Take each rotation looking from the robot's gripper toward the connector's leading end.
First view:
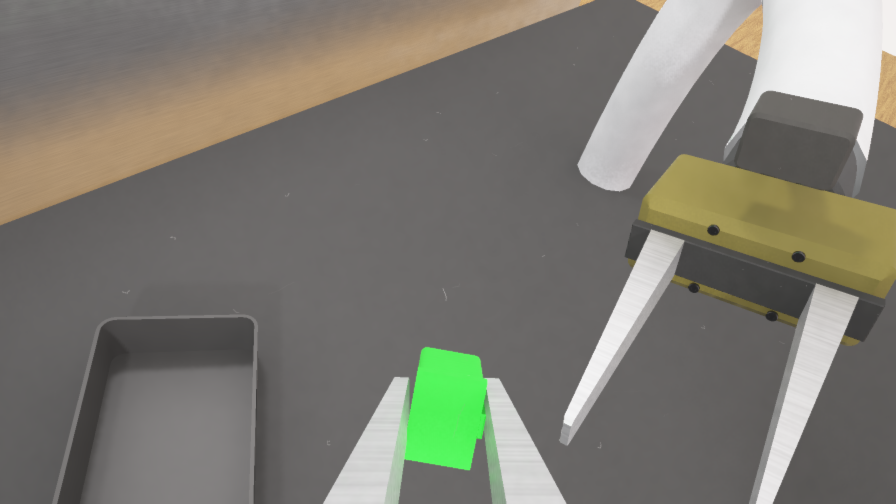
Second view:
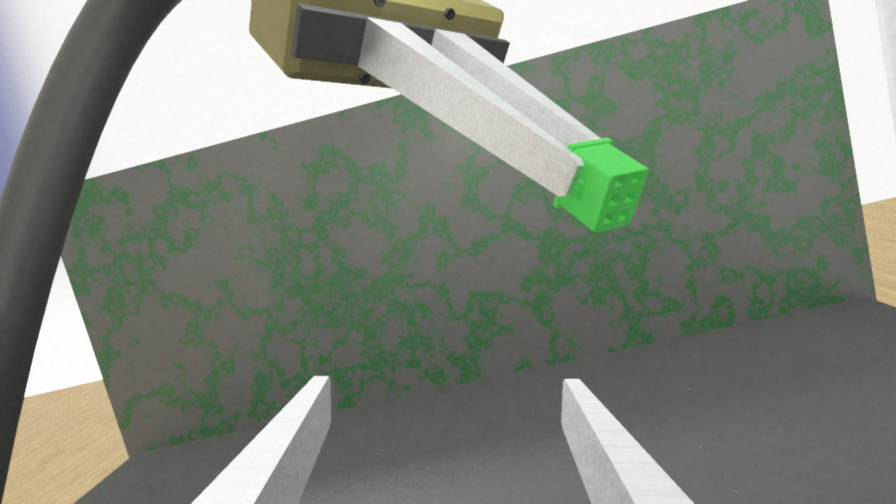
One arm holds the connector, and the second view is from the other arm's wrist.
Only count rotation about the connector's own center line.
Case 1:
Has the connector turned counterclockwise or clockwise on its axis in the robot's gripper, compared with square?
clockwise
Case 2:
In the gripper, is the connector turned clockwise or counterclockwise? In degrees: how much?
10 degrees clockwise
